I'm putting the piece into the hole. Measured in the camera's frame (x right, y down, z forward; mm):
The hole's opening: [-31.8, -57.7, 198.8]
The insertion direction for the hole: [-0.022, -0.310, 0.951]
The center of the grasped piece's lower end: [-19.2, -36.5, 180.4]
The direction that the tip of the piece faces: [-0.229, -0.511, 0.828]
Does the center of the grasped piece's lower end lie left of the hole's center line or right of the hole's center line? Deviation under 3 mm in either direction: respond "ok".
right
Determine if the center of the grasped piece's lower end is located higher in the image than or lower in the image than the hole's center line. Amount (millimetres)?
14 mm lower
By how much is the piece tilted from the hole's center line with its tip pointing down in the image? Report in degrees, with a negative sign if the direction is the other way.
-13.3
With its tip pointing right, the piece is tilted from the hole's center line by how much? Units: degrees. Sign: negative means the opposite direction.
-12.0
